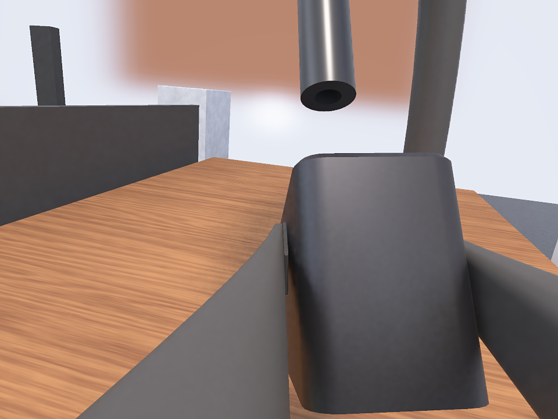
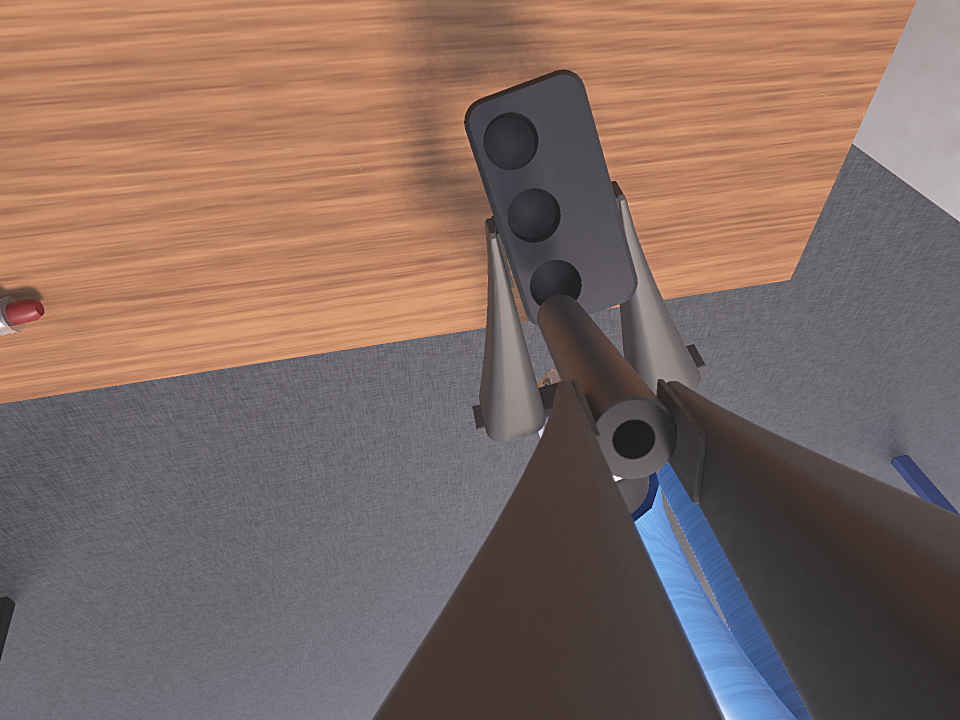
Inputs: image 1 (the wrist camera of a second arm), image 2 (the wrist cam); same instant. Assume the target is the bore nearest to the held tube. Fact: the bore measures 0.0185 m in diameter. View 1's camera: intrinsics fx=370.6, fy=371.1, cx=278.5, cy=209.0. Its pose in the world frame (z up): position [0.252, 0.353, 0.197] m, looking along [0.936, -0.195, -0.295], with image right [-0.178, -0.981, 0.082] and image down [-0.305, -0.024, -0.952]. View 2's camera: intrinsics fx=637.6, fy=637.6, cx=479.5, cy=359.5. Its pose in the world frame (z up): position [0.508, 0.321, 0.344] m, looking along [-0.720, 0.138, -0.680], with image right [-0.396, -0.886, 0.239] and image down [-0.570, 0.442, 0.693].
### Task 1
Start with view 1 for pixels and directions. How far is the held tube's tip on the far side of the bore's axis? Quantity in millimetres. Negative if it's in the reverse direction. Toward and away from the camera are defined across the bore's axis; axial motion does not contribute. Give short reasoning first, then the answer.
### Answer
Leading end at (328, 97), bore at (337, 170)
Gap along the axis ≈ 19.0 mm
Pushed straight in, it lands at (332, 161)
Its miss has a component of 9.7 px closer to the camera
Scale that way ≈ 1.32 px/mm
Offset = 9.7 / 1.32 = 7.3 mm
Final answer: -7.3
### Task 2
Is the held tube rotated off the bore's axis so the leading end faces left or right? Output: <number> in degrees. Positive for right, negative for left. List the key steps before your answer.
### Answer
Leading end at (328, 97)
30 mm back along its center line: (323, 7)
If it were straight, that would be at (321, 7)
The difference has a component of 1.3 px right
At about 3.42 px/mm, that's 1.3 / 3.42 = 0.4 mm
Its rear end leans asin(0.4 / 30) = 1° that way, so its leading end points left
Final answer: -1
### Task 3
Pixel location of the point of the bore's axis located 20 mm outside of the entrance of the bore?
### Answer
(332, 107)
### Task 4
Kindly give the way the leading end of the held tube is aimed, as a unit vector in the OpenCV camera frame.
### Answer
[0.01, 0.96, -0.26]
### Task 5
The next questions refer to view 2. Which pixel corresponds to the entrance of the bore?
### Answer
(555, 285)
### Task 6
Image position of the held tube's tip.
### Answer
(560, 317)
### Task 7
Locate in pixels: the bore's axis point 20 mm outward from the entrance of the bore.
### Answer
(562, 295)
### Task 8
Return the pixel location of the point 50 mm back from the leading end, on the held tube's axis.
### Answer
(583, 357)
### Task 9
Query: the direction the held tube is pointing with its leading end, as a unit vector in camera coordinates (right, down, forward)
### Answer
[0.00, -0.26, 0.96]
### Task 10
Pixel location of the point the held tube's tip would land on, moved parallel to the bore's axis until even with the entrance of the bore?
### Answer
(554, 306)
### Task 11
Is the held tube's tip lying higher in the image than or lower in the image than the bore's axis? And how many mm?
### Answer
Lower, 7.4 mm
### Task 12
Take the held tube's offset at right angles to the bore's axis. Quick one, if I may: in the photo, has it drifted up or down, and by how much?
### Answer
Down, 7.4 mm
